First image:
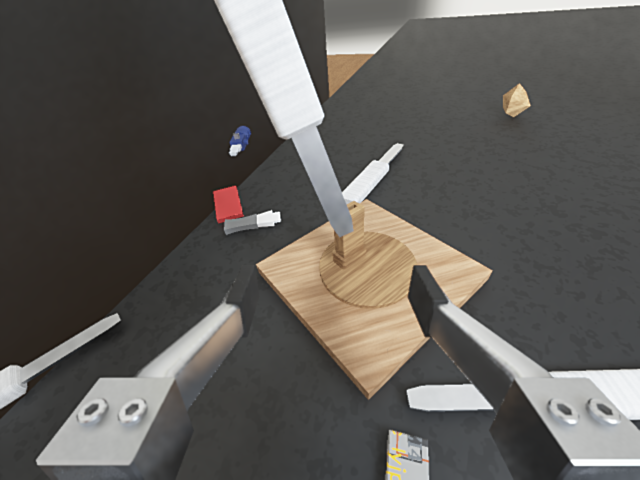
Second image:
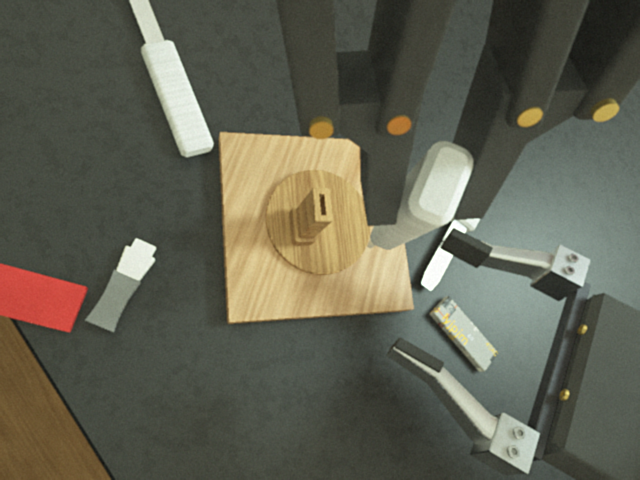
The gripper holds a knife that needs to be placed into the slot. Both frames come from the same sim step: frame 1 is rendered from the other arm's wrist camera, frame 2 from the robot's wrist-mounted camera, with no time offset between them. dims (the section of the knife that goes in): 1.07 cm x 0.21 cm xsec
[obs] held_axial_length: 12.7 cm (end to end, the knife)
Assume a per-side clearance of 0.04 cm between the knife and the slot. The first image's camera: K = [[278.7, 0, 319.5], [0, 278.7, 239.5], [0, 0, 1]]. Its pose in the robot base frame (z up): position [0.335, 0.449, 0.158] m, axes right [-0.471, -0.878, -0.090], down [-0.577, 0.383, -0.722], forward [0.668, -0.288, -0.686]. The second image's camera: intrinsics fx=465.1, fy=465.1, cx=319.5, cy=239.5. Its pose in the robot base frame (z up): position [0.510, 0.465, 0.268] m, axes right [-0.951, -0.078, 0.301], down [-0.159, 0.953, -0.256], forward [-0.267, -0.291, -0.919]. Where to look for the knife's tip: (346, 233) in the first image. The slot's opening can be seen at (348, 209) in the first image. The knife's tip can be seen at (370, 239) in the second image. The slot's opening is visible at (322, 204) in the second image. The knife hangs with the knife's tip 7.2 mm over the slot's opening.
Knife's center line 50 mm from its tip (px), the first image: (306, 139)
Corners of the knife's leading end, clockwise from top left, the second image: (372, 232), (374, 233), (369, 246), (367, 245)
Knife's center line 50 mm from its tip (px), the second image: (387, 226)
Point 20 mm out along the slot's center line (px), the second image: (335, 190)
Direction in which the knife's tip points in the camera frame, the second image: [-0.02, 0.10, 0.99]
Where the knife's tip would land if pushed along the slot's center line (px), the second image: (365, 243)
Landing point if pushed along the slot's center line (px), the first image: (346, 243)
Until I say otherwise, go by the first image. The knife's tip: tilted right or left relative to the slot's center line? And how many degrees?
Right, 17 degrees
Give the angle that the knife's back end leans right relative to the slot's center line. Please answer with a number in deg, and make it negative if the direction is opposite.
-17
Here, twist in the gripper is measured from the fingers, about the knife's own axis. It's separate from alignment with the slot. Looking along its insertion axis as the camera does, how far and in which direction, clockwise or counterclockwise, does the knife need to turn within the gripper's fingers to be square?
It needs to turn 27° counterclockwise in the fingers.
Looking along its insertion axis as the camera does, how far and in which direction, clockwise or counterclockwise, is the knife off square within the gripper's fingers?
It's 27° clockwise off square in the fingers.
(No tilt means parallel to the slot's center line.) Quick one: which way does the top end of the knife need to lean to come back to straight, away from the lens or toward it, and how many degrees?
Toward the lens, 8°
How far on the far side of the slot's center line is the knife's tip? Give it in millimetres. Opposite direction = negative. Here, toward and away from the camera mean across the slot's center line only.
-29.4
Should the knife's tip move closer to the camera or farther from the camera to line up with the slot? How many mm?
Farther, 29.4 mm
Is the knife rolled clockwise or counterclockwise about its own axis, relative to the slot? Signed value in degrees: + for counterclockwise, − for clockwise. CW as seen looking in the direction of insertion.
-27
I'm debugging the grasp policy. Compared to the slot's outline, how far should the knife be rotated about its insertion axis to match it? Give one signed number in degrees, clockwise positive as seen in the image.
-27°
